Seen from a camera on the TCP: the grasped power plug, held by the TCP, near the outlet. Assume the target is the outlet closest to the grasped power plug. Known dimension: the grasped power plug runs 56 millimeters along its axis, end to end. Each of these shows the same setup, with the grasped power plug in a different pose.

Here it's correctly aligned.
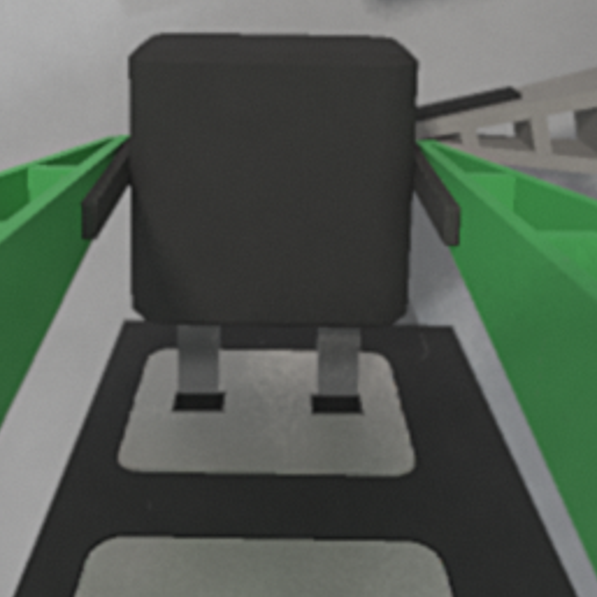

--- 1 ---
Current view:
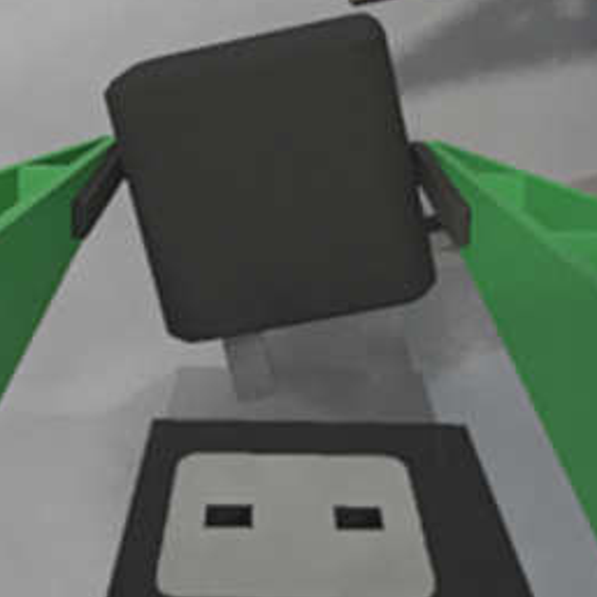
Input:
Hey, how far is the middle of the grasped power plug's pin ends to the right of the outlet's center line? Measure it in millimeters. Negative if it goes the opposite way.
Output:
+4.7

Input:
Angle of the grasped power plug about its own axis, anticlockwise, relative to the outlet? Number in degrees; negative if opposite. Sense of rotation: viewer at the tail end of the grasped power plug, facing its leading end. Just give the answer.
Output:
-3

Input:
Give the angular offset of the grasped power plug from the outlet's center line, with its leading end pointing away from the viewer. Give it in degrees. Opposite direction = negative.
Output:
+1
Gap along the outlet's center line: 26.7 mm

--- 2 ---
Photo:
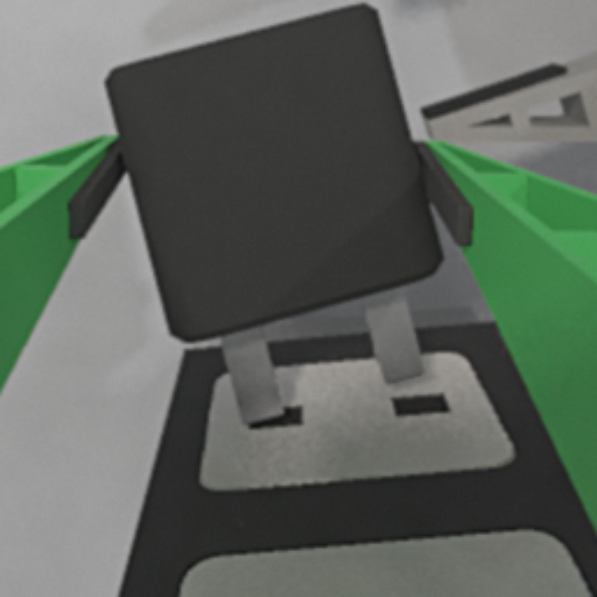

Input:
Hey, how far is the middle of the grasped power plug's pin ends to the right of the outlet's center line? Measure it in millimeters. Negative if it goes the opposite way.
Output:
-2.0

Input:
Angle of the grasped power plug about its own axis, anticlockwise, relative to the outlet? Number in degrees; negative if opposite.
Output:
+4

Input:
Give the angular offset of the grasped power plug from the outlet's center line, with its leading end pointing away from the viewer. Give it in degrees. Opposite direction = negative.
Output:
-6
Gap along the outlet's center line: 2.5 mm

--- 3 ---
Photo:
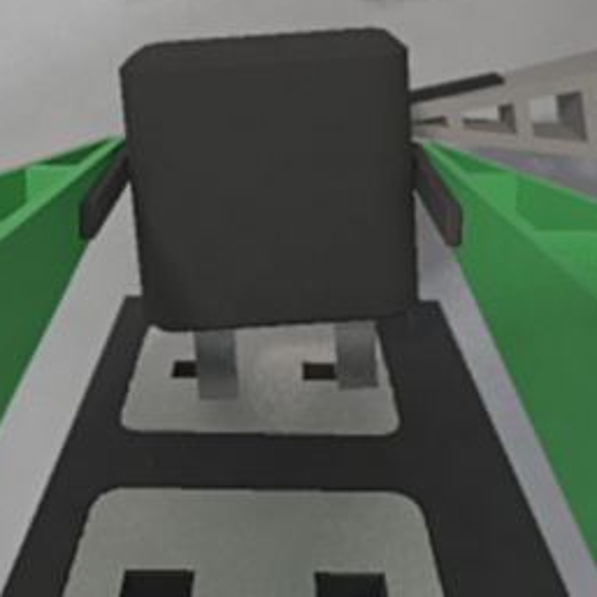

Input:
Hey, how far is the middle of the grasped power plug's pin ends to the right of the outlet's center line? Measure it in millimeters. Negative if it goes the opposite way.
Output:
+4.5

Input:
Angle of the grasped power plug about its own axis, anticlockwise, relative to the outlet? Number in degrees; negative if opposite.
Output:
0

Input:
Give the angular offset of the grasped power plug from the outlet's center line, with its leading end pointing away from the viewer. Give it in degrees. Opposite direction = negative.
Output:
-1
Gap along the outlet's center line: 1.4 mm

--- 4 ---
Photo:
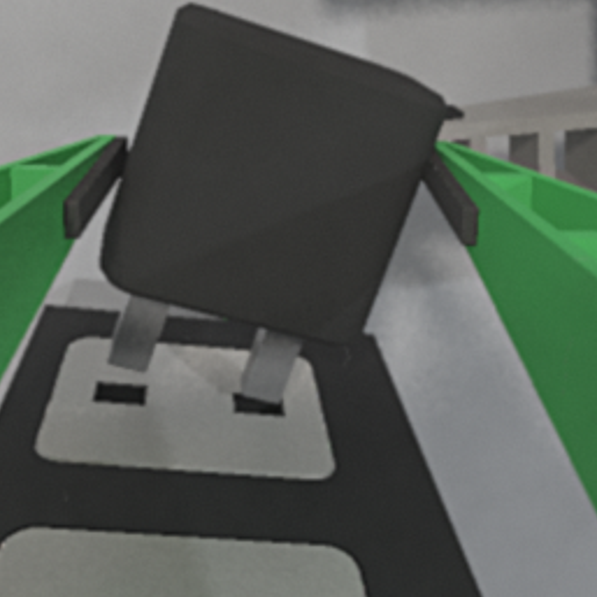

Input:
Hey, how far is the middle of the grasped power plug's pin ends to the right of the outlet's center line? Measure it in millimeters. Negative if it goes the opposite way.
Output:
+0.1

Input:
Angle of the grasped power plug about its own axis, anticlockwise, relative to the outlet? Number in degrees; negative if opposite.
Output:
+4

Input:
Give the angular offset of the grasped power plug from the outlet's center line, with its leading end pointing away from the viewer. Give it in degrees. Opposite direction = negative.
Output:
-1
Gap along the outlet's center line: 3.4 mm

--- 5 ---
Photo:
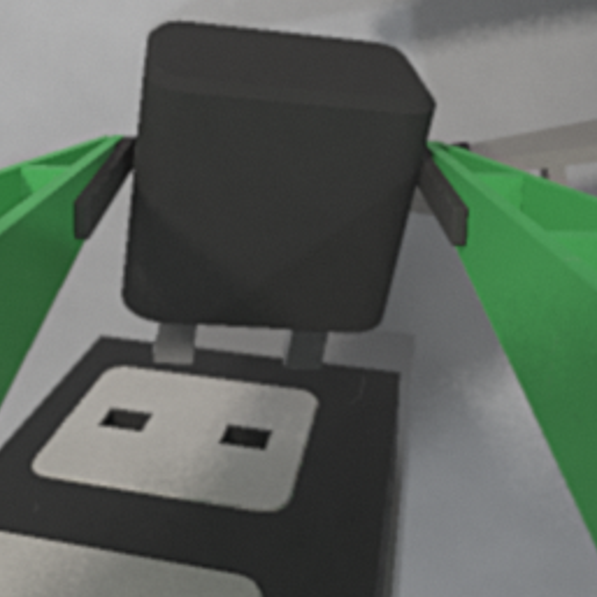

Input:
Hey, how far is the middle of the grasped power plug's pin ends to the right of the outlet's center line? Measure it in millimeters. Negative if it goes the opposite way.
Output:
+9.0

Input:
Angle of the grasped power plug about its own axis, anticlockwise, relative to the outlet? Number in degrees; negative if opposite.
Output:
+19

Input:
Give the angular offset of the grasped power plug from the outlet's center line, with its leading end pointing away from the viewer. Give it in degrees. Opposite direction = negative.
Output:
+14
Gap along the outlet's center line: 13.8 mm
